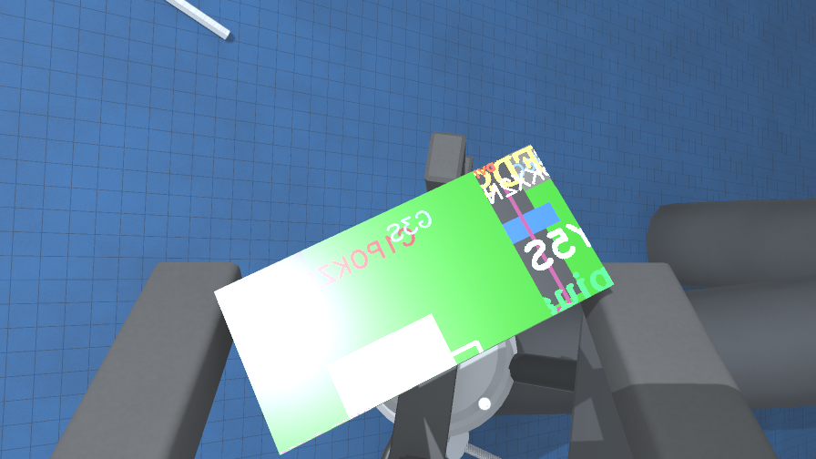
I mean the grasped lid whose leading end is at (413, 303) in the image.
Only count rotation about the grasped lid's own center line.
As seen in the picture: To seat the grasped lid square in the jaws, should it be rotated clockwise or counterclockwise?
clockwise
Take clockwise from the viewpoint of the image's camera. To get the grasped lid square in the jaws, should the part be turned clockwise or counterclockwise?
clockwise
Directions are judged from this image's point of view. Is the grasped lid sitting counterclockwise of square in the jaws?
yes
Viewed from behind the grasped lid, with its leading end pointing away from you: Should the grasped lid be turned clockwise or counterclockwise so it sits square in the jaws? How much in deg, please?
26° clockwise
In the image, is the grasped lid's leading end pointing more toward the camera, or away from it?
away
